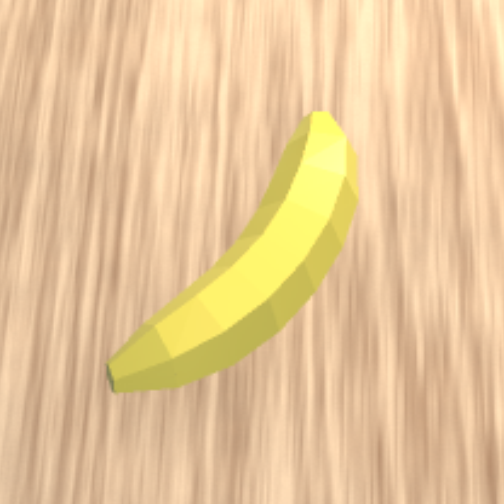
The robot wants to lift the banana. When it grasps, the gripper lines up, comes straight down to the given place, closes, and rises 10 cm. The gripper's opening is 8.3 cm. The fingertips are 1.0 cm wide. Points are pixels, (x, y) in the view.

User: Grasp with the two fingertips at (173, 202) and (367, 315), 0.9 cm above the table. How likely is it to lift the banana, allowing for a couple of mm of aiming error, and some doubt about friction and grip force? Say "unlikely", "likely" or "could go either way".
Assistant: likely
